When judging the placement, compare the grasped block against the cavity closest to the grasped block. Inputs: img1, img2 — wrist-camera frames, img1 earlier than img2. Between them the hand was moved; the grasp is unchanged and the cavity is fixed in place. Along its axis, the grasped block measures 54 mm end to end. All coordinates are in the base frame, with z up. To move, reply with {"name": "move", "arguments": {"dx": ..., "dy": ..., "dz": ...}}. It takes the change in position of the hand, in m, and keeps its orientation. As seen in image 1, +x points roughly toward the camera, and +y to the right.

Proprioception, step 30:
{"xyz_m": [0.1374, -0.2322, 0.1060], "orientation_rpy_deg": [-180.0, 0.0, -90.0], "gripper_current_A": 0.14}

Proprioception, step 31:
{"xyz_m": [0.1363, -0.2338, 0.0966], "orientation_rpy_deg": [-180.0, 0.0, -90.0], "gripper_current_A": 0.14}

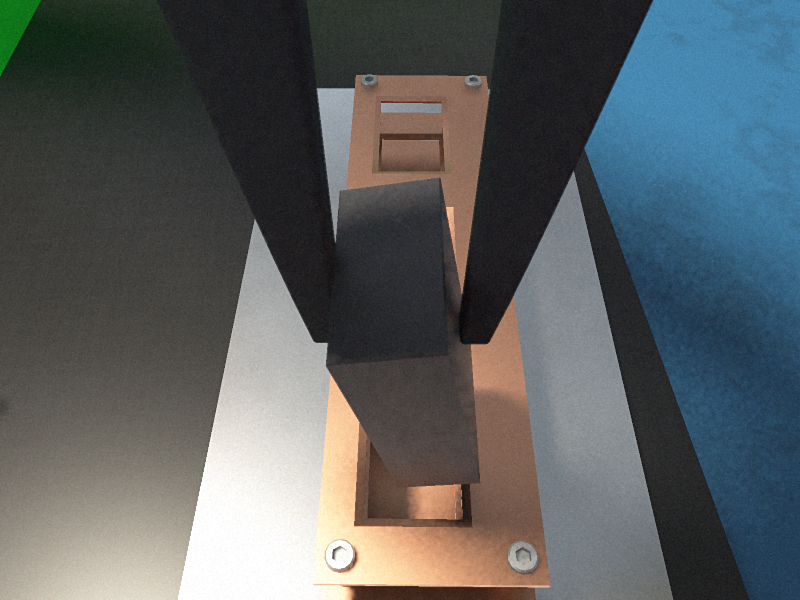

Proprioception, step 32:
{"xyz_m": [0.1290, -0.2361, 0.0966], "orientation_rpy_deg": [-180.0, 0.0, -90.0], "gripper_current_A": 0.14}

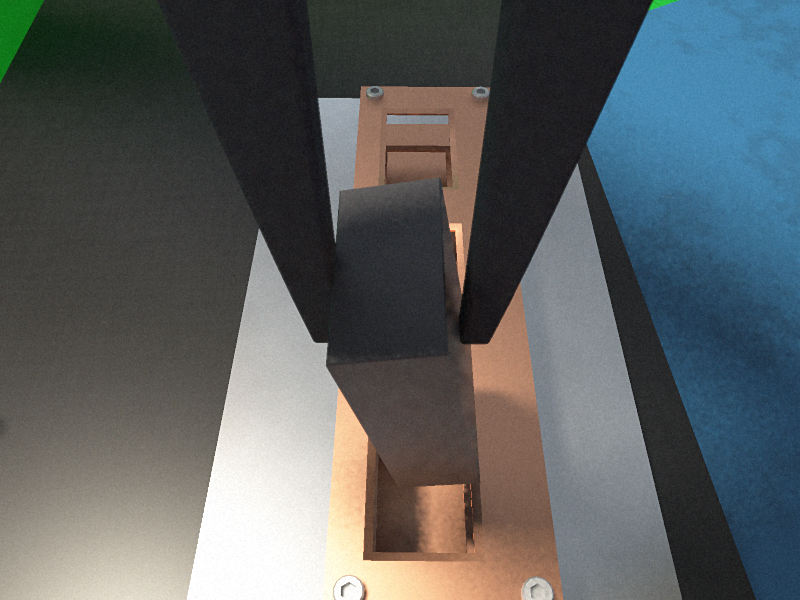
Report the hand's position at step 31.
[0.1363, -0.2338, 0.0966]
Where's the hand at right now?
[0.1290, -0.2361, 0.0966]
